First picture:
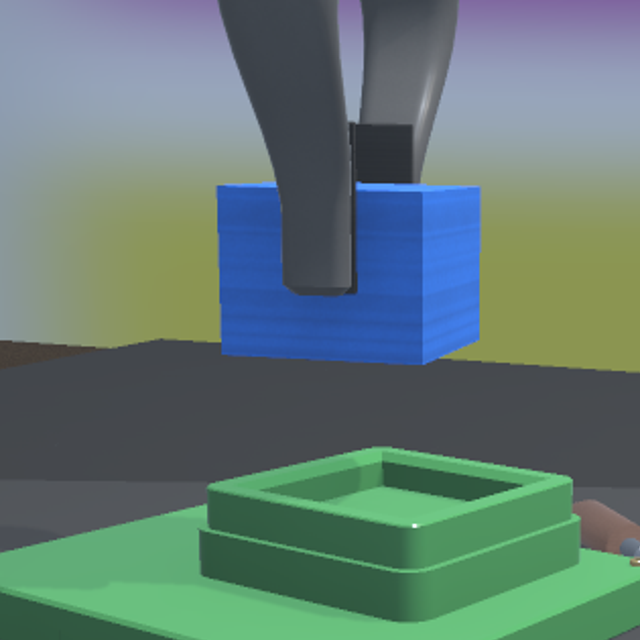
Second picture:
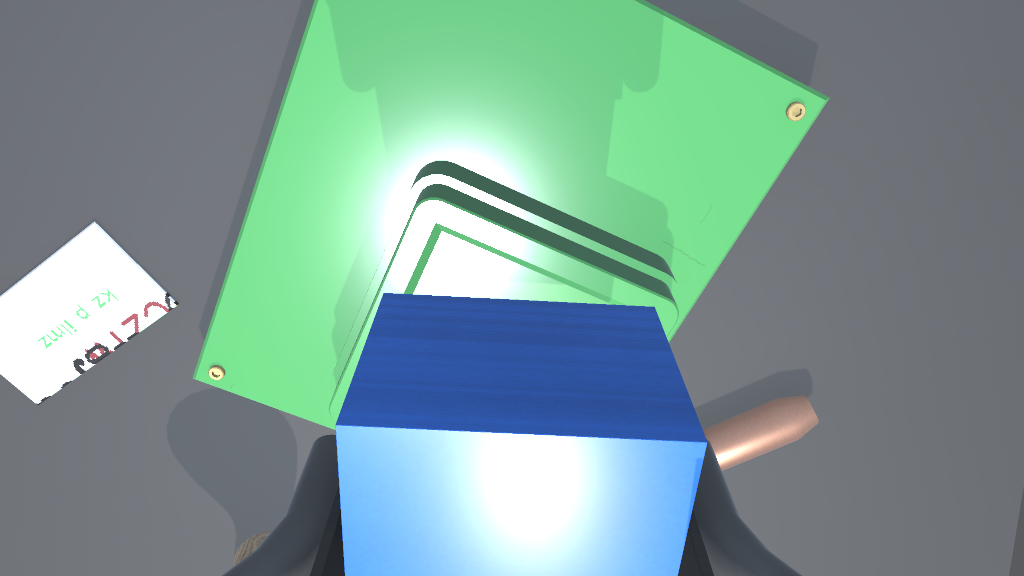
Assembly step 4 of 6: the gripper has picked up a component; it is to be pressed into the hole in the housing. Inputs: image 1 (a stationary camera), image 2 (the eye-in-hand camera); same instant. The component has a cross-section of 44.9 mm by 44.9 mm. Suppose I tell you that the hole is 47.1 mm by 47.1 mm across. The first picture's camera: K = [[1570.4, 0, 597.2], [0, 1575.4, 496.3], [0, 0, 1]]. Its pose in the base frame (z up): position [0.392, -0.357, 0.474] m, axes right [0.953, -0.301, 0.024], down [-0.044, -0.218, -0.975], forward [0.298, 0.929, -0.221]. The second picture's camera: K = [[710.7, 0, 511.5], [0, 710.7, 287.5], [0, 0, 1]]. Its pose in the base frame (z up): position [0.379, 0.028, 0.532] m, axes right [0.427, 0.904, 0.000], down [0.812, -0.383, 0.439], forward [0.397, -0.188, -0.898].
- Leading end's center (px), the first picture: (356, 347)
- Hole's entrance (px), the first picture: (393, 481)
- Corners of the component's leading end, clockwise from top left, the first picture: (221, 354), (299, 331), (479, 340), (422, 365)
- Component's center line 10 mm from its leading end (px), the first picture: (356, 302)
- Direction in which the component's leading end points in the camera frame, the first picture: [-0.02, 0.97, 0.22]
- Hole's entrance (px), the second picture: (497, 365)
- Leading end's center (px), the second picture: (511, 411)
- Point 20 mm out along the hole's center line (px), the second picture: (496, 420)
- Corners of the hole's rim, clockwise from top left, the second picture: (440, 234), (642, 321), (545, 475), (361, 407)
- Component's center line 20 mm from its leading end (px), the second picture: (511, 488)
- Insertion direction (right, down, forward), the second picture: [0.00, -0.44, 0.90]
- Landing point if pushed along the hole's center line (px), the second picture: (511, 329)
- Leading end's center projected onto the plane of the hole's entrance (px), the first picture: (358, 476)
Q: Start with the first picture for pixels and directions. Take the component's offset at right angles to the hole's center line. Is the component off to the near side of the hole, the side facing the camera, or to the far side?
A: far
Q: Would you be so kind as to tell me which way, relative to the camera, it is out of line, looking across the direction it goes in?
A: Away from the camera
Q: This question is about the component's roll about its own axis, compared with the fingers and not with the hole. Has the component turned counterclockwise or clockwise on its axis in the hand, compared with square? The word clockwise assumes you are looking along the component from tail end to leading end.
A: Clockwise
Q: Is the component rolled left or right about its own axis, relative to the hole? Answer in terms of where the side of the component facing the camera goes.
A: Right
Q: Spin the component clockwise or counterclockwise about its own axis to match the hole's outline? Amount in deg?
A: 21.9° clockwise
